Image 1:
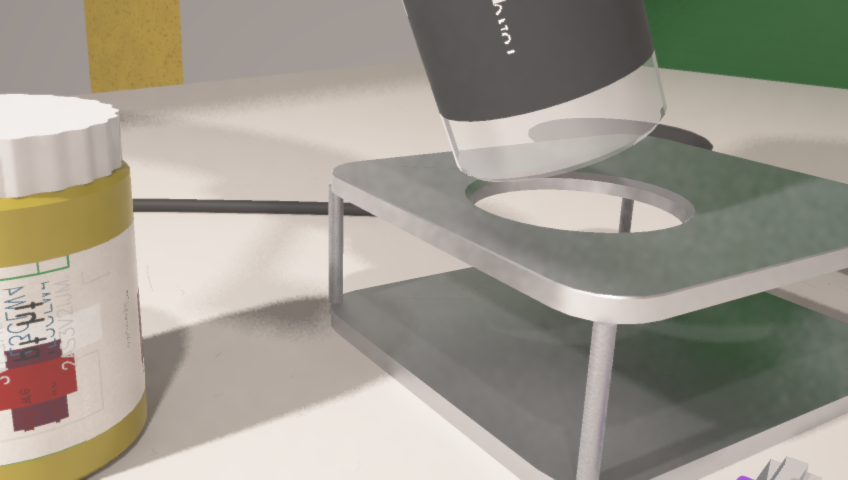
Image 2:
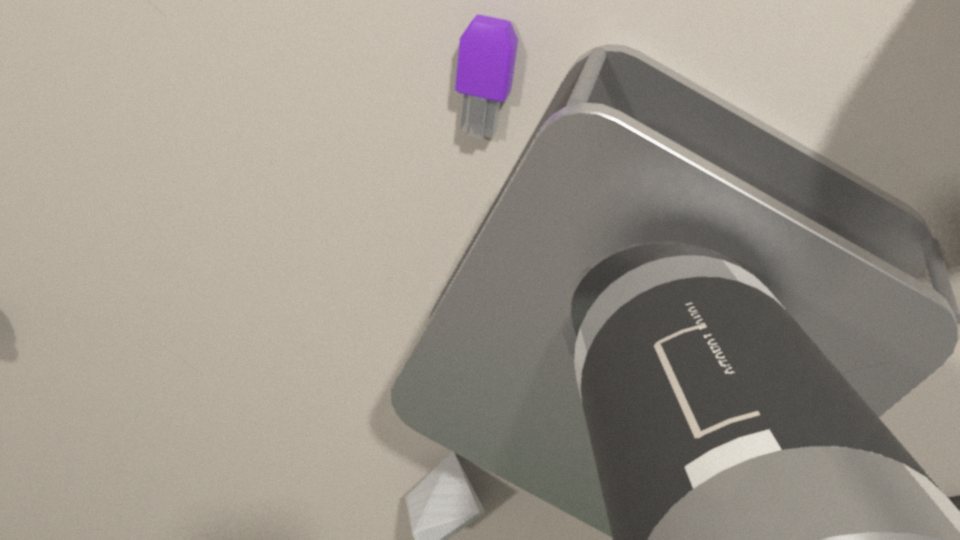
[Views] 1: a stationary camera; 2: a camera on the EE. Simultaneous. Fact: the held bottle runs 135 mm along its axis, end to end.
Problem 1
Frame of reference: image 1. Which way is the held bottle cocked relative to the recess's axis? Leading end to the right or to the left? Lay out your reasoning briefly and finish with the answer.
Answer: Leading end at [560, 138]
30 mm back along its center line: [532, 37]
If it were straight, that would be at [569, 30]
The difference has a component of 36.5 px to the left
At about 3.68 px/mm, that's 36.5 / 3.68 = 9.9 mm
Its back end leans asin(9.9 / 30) = 19° that way, so its leading end points to the right
=> Right
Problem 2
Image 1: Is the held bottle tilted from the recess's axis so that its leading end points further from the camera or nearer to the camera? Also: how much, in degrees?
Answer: Further, 9°
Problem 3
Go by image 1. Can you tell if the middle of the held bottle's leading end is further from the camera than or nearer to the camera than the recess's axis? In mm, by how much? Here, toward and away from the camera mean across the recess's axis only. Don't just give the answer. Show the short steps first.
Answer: Image 1: leading end at [560, 138], recess at [577, 197]
Image 2: leading end at [679, 352], recess at [668, 333]
Let g be the gap along the axis, d the offset away from image 1's camera, and s the offset to the right in image 1
s ≈ -6.6 mm
In image 1 it looks 16.6 mm out along the axis: 0.97 g + 0.26 d = 16.6
In image 2 it looks 5.0 mm out along the axis: 0.62 g + 0.74 d + 0.28 s = 5.0
Solving: g = 18.9 mm, d = -6.6 mm
=> Nearer, 6.6 mm
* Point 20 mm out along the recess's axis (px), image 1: [584, 131]
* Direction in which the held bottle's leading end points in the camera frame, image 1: [0.31, 0.88, 0.37]
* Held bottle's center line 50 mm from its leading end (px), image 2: [726, 447]
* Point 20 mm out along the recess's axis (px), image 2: [662, 374]
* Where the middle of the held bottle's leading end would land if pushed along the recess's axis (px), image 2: [684, 313]
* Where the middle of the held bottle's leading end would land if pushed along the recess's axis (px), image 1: [554, 201]
